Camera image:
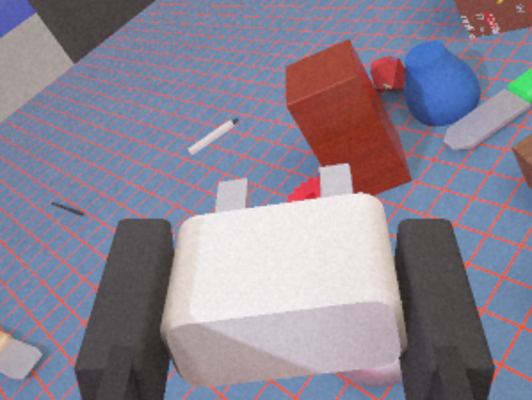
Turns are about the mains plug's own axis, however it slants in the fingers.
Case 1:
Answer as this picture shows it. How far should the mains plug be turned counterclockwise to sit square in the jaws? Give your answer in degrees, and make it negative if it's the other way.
-10.9
